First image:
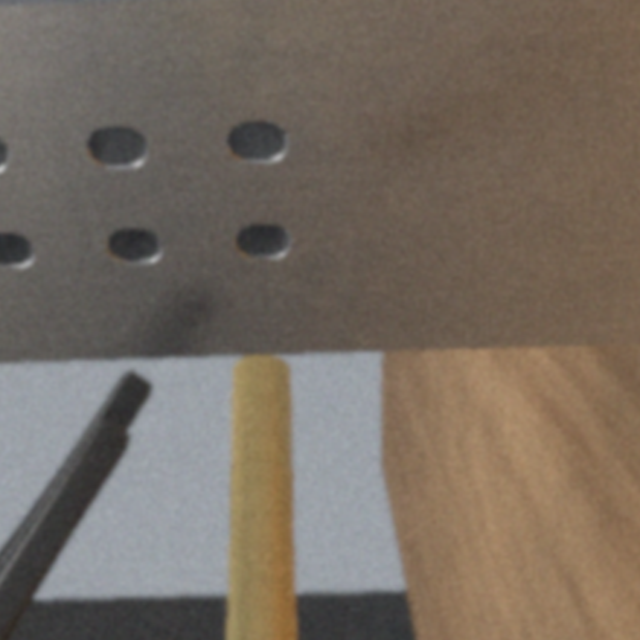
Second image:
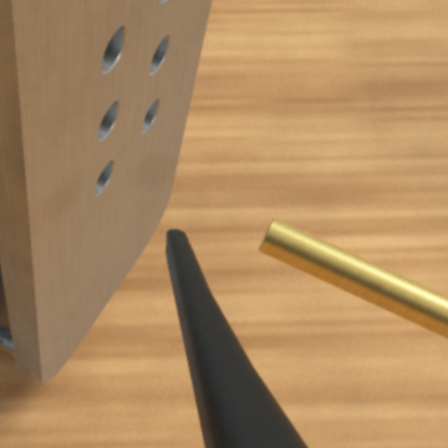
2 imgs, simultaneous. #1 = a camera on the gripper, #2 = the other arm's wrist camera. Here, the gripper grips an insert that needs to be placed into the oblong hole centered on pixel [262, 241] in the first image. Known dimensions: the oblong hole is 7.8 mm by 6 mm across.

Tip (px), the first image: (261, 370)
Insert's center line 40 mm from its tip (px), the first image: (261, 625)
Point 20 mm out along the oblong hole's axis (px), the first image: (262, 346)
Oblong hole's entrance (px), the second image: (104, 178)
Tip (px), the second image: (265, 233)
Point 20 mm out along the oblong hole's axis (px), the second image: (199, 231)
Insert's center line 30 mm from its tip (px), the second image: (429, 309)
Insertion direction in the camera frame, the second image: [-0.84, -0.48, 0.26]
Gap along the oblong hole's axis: 29.9 mm
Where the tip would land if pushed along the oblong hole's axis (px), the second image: (122, 154)
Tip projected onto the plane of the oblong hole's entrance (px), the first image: (262, 206)
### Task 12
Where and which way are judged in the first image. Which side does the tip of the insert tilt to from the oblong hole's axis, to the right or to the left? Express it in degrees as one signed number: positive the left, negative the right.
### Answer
0
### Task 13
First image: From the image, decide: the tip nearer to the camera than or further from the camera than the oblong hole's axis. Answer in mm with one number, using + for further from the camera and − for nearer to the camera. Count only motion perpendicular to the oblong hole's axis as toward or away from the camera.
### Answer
-6.2
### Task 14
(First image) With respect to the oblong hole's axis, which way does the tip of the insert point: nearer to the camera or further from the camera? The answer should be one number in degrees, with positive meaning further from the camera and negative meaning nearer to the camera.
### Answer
5
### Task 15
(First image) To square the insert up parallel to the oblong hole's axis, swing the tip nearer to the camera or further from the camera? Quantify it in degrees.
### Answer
Nearer, 5°
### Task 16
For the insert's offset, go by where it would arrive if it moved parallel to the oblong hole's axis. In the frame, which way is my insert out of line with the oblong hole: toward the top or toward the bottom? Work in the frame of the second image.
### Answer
top
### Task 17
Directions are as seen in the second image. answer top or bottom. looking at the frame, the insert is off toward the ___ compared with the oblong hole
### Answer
top
